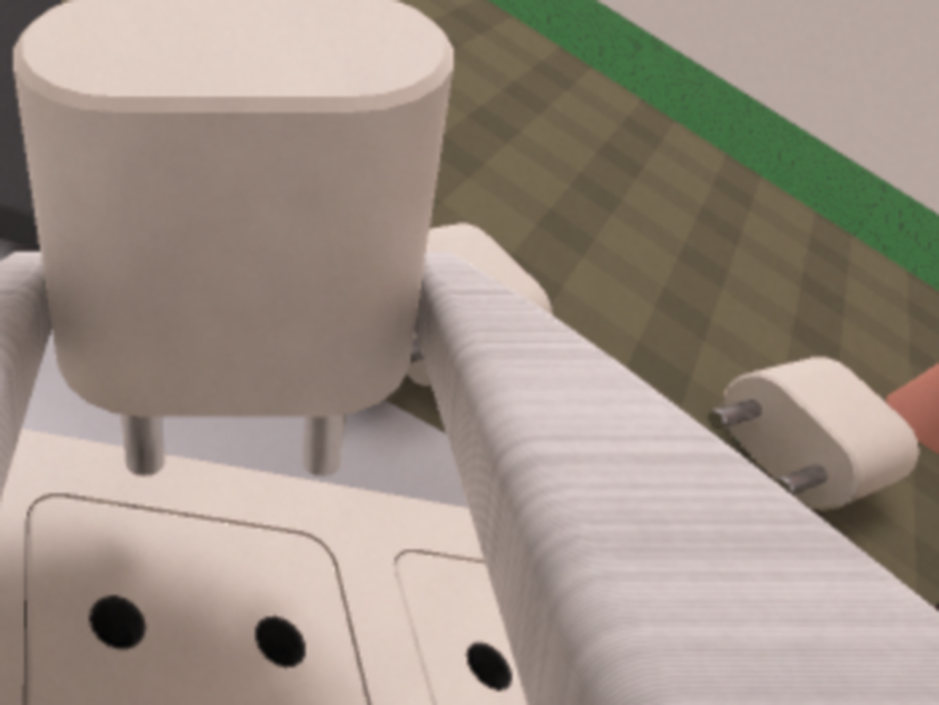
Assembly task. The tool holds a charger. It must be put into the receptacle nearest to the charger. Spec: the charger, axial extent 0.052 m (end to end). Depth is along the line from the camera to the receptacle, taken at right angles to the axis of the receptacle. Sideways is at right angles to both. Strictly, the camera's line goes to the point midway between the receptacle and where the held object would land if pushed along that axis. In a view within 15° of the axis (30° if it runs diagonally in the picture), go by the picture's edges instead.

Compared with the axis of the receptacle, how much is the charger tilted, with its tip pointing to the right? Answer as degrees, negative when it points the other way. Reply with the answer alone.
+19
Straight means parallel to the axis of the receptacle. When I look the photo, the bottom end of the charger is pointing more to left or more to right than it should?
right
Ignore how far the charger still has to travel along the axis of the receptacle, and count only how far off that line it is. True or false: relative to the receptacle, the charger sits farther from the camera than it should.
True
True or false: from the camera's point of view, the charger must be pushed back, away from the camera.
False
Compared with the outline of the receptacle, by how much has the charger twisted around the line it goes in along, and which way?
Clockwise, 8°.
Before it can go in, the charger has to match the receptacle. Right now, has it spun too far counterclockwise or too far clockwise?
clockwise
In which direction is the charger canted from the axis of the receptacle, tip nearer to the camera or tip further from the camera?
Further
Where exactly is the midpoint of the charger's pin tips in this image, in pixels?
(233, 463)
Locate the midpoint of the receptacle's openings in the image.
(201, 632)
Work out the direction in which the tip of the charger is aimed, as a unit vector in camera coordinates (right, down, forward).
[0.00, 0.77, 0.64]
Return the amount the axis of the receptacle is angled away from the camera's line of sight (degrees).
40
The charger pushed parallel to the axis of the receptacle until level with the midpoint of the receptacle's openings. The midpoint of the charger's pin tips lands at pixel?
(184, 540)
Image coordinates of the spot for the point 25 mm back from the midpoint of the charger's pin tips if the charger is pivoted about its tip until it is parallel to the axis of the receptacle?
(337, 298)
